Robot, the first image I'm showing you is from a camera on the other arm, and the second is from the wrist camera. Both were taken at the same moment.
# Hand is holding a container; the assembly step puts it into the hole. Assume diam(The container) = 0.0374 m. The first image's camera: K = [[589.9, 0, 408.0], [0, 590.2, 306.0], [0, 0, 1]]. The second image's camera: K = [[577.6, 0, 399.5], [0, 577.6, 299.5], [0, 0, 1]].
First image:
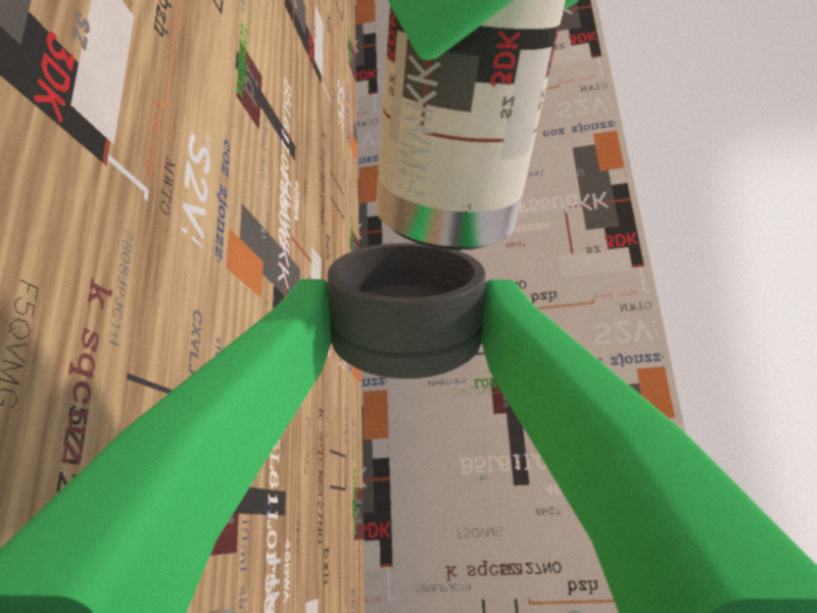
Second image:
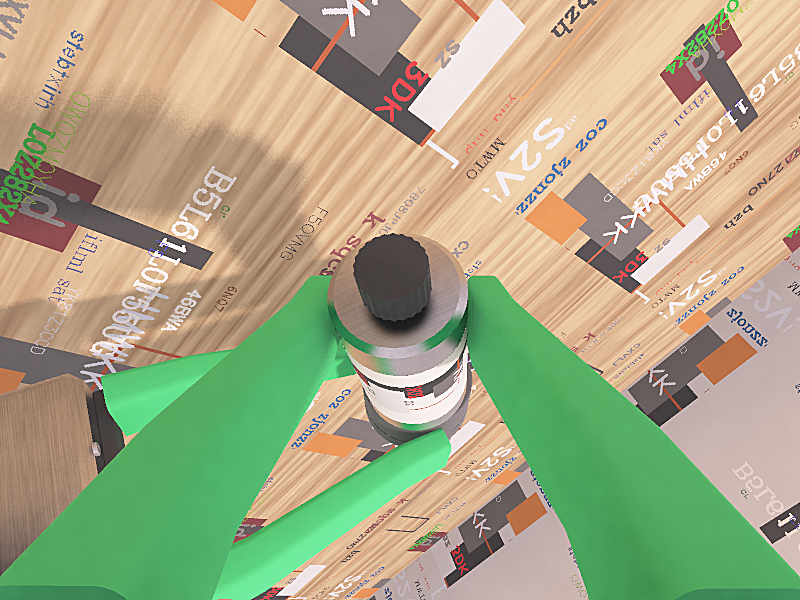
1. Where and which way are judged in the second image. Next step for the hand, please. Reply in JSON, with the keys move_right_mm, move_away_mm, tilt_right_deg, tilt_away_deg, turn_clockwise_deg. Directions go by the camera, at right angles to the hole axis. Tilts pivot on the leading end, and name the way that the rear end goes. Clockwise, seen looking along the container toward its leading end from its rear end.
{"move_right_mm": 0.0, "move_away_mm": 11.6, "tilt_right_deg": 5, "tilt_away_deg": 9, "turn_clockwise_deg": 0}
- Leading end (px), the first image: (444, 219)
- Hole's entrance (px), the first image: (406, 269)
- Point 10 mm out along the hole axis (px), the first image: (406, 236)
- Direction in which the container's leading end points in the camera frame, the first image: [-0.10, 0.82, 0.56]
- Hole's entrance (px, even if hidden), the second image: (417, 375)
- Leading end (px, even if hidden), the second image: (416, 382)
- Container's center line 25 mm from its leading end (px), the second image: (411, 358)
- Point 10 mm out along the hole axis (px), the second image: (417, 363)
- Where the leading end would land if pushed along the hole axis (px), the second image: (416, 401)
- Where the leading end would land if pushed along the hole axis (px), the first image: (443, 276)

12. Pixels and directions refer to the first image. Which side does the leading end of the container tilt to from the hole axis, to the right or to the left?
Left
